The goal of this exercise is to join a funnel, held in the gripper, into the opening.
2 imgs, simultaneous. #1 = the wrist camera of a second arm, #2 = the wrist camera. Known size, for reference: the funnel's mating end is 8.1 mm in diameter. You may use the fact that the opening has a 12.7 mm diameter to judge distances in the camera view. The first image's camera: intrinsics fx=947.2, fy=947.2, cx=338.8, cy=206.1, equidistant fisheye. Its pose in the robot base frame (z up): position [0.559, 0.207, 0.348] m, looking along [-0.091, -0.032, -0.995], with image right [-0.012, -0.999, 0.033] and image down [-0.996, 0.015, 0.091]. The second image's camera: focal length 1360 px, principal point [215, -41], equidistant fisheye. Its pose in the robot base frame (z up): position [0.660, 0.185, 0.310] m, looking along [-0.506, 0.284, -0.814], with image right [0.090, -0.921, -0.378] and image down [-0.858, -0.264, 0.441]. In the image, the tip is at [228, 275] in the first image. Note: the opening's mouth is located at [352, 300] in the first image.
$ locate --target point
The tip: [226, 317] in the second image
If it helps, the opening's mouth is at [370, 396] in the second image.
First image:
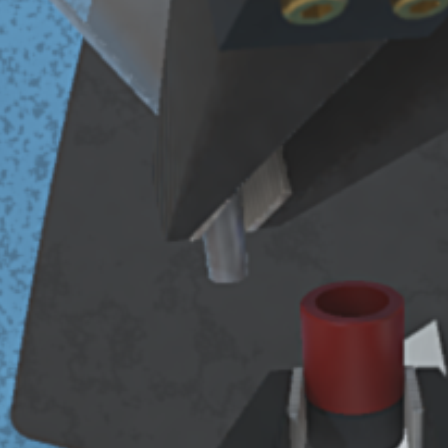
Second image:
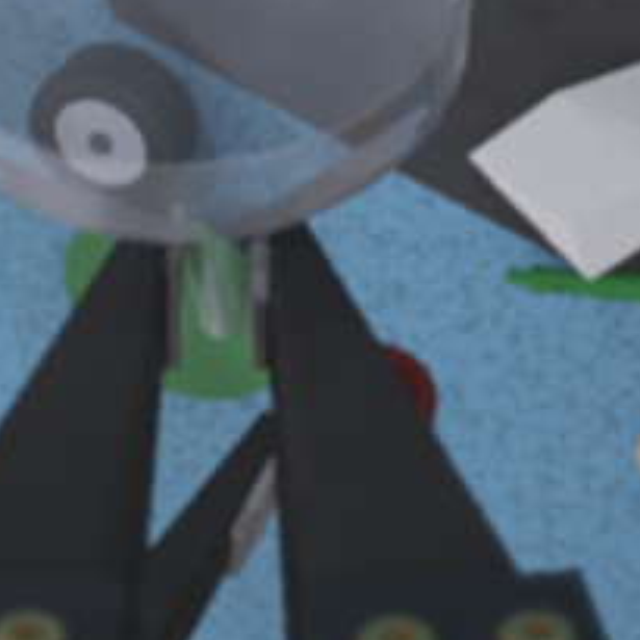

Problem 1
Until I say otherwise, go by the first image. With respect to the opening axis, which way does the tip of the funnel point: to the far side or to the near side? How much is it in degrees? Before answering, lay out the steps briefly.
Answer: Tip at [228, 275]
10 mm back along its center line: [222, 220]
If it were straight, that would be at [224, 219]
The difference has a component of 0.2 px to the near side
At about 2.09 px/mm, that's 0.2 / 2.09 = 0.1 mm
Its tail end leans asin(0.1 / 10) = 1° that way, so its tip points to the far side
Final answer: Far side, 1°
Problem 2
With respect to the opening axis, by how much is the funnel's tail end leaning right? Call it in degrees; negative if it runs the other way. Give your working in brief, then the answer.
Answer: Tip at [228, 275]
10 mm back along its center line: [222, 220]
If it were straight, that would be at [224, 219]
The difference has a component of 2.1 px left
At about 6.02 px/mm, that's 2.1 / 6.02 = 0.3 mm
Its tail end leans asin(0.3 / 10) = 2° that way, so its tip points right
Final answer: -2
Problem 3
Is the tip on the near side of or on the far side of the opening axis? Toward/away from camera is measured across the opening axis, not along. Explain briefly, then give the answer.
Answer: The first image: tip at [228, 275], opening at [352, 300]
The second image: tip at [226, 317], opening at [370, 396]
Let g be the gap along the axis, d the offset away from the first image's camera, and s the offset to the right in the first image
s ≈ -20.6 mm
In the first image it looks 4.8 mm out along the axis: 0.91 g + 0.42 d + 0.03 s = 4.8
In the second image it looks 7.8 mm out along the axis: 0.48 g + 0.86 d - 0.16 s = 7.8
Solving: g = 4.8 mm, d = 2.6 mm
Final answer: Far side
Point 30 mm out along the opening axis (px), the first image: [347, 128]
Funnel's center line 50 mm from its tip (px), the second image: [197, 56]
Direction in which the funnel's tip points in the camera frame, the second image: [0.07, 0.73, 0.68]
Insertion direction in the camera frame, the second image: [0.03, 0.73, 0.68]
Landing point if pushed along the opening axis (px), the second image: [227, 336]
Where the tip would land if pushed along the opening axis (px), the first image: [230, 301]
